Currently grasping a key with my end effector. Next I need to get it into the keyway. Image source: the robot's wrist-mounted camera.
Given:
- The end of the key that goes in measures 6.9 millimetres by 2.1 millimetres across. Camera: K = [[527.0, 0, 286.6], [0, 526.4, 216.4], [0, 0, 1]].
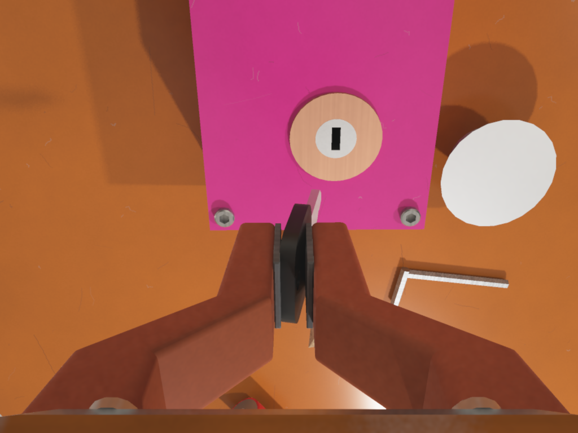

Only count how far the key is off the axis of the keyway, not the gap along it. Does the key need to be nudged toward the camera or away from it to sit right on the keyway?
Toward it
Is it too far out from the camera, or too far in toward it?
Too far out from the camera, 2.0 mm.
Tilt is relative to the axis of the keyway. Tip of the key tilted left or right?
Right
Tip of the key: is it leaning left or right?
Right.
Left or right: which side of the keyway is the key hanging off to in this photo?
left
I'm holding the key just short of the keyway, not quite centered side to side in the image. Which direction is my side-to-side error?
Leftward.
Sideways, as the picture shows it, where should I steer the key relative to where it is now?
Further right
